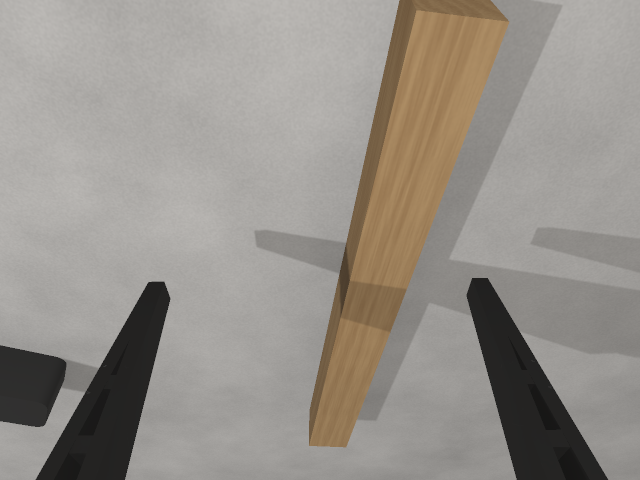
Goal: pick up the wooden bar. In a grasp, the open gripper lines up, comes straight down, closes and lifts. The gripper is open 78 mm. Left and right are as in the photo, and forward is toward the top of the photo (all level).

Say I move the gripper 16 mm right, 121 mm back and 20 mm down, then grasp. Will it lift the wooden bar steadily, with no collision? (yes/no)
yes

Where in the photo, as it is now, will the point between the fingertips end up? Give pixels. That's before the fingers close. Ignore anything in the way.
(351, 421)

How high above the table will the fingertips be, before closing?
7 mm
